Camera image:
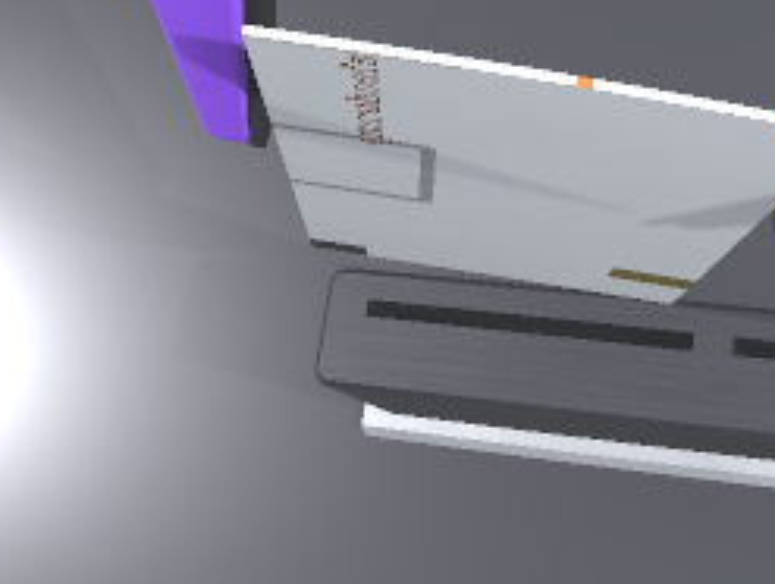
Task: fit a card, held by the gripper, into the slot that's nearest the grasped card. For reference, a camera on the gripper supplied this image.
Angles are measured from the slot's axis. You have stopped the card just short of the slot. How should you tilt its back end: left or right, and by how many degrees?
Left, 18°
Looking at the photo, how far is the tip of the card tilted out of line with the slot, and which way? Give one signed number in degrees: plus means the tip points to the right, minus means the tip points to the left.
-18°
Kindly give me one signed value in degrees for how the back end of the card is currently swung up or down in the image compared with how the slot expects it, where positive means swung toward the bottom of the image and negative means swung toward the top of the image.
+3°
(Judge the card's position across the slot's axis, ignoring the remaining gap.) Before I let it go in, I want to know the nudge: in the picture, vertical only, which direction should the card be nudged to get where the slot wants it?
Down
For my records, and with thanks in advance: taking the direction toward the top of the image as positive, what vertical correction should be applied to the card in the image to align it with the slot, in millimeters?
-3 mm
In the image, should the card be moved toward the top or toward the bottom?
Bottom
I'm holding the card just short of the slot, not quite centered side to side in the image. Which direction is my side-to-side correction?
Leftward.
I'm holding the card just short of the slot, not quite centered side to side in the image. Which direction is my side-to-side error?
Rightward.
